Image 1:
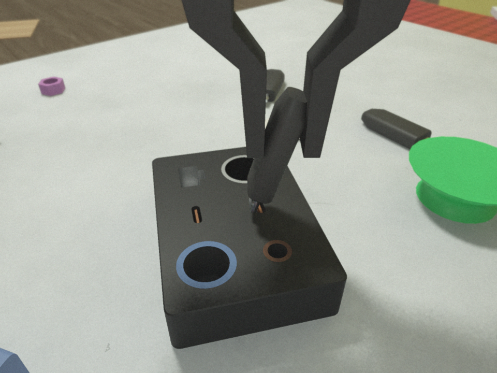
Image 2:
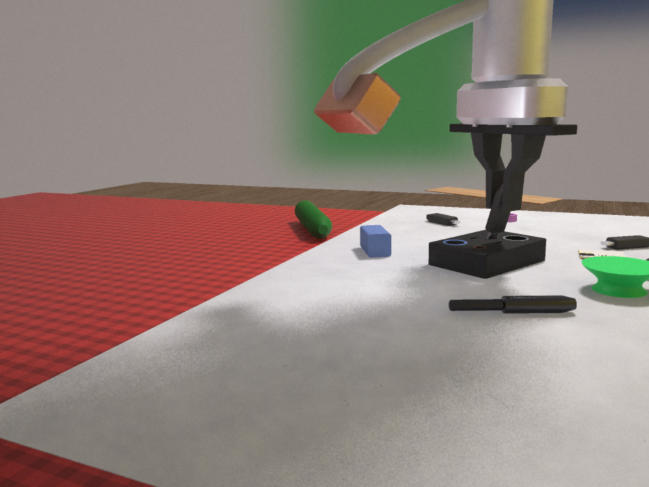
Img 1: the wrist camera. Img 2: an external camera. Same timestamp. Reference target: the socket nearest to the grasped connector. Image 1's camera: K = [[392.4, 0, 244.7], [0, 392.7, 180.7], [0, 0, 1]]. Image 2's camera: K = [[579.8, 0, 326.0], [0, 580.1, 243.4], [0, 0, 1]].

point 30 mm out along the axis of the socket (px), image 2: (500, 201)
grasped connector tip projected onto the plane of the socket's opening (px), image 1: (252, 212)
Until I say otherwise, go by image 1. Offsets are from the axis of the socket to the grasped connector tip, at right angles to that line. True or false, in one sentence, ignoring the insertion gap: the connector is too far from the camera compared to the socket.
False, it is not too far from the camera.
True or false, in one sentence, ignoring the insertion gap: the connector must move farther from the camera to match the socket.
True, it must move farther from the camera.
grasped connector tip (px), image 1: (252, 205)
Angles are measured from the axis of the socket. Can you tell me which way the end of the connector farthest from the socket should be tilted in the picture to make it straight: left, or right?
Left
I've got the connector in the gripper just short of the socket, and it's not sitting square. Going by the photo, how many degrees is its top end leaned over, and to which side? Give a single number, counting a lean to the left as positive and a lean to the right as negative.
-16.7°
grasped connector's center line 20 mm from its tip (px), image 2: (499, 213)
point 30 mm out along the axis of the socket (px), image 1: (261, 129)
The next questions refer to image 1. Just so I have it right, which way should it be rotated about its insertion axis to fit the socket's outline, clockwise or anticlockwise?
Anticlockwise
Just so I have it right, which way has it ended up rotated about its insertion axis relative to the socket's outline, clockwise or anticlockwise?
Clockwise
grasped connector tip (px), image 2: (491, 238)
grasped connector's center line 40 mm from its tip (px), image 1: (295, 98)
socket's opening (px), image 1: (259, 204)
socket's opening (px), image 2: (498, 242)
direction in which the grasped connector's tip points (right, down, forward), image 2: [-0.15, 0.88, 0.45]
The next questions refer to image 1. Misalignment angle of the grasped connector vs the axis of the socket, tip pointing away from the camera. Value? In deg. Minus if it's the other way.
-3.6
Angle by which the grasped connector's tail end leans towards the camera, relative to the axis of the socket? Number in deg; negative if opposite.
-3.6
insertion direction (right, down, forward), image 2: [0.02, 0.97, 0.22]
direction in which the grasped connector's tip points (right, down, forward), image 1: [-0.29, 0.78, 0.55]
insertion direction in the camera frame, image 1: [0.00, 0.79, 0.61]
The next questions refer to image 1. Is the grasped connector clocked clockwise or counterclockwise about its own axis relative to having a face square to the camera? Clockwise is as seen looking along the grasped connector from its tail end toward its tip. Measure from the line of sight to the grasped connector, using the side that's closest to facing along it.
counterclockwise
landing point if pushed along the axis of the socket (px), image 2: (491, 242)
